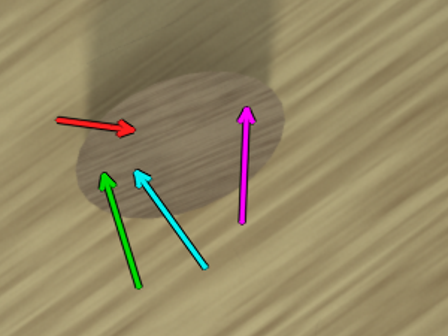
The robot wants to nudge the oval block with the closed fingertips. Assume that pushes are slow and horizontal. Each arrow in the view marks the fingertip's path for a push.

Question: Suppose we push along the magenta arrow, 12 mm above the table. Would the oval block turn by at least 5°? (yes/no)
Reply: yes
